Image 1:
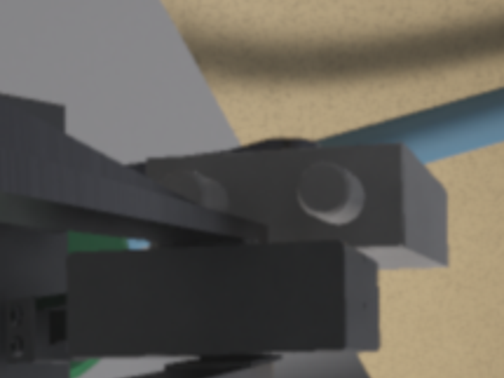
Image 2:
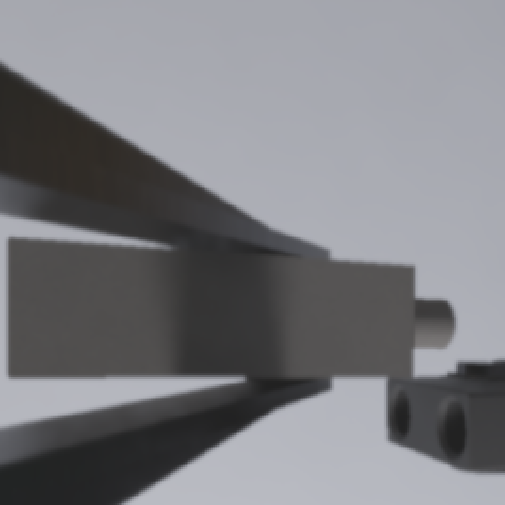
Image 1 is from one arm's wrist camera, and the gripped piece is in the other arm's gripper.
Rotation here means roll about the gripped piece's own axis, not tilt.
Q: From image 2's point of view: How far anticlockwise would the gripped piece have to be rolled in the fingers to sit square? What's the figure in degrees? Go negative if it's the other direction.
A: -1
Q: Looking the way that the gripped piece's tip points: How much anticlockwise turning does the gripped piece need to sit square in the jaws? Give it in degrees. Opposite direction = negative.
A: -1
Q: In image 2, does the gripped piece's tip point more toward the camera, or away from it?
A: Away
